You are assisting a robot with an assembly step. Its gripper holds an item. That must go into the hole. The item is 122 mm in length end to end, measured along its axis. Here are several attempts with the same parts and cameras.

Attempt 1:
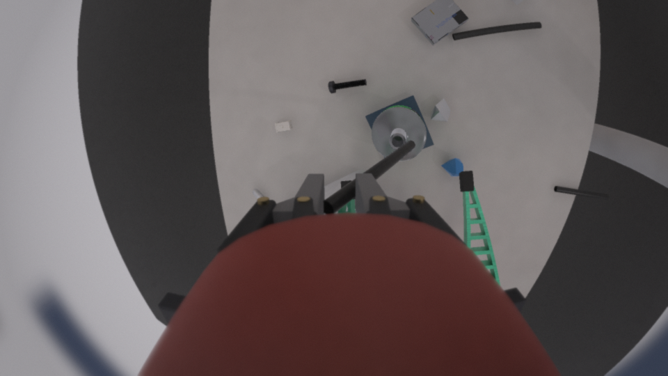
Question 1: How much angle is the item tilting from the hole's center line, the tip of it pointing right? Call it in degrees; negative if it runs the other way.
+18.9
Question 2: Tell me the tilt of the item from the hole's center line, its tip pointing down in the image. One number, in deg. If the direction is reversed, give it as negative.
-4.5

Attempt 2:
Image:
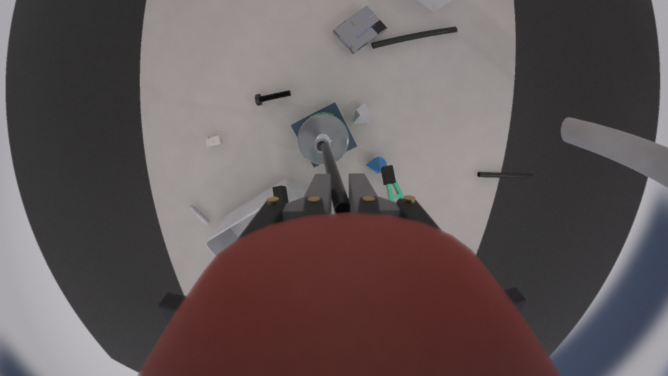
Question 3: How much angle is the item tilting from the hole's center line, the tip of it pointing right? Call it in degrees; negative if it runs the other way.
-5.5
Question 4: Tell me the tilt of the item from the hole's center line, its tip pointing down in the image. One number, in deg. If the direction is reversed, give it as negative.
-2.6

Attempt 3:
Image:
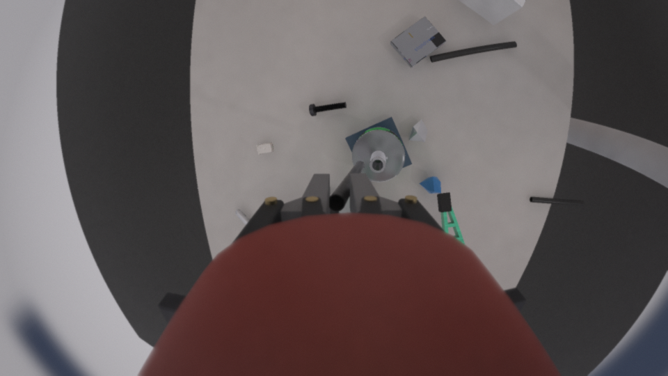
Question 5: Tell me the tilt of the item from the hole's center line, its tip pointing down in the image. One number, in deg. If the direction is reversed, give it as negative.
+6.3

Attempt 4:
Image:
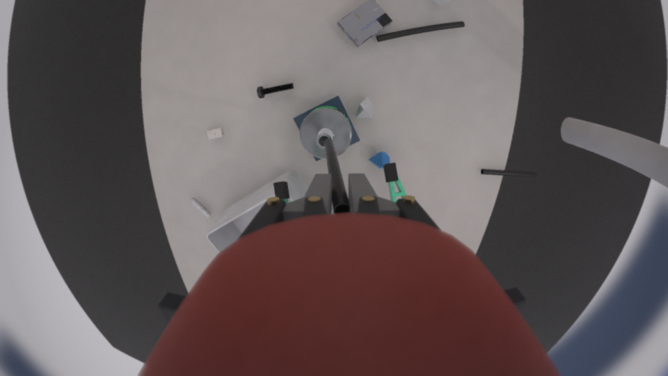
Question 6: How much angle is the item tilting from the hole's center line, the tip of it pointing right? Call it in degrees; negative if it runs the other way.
-4.7
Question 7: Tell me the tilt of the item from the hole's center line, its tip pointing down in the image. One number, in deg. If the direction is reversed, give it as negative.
-2.5
